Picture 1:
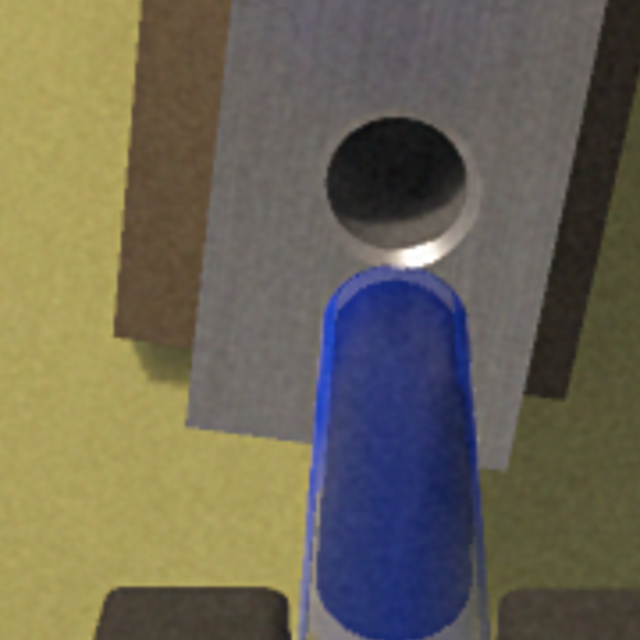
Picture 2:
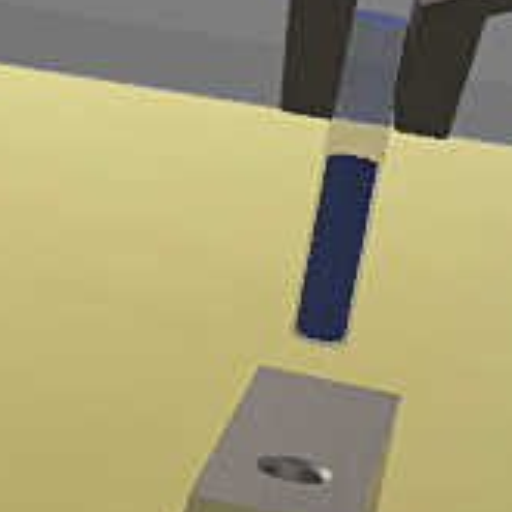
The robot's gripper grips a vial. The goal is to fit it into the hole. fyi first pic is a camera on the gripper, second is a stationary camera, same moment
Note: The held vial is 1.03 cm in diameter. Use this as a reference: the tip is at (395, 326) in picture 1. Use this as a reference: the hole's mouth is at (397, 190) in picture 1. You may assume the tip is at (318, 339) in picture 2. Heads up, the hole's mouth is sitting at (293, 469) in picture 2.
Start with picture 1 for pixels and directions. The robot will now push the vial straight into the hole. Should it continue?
Yes. It's lined up and straight, so guide it straight in.
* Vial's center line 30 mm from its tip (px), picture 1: (394, 560)
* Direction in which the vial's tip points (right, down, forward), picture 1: [-0.03, -0.53, 0.85]
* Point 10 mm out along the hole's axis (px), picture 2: (303, 415)
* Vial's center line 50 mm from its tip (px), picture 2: (372, 55)
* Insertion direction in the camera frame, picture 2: [-0.17, 0.95, 0.27]
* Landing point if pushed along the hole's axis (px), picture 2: (293, 470)
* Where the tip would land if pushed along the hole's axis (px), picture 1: (396, 193)

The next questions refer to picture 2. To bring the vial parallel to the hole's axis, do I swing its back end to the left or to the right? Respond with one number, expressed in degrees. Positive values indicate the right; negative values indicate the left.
0.0
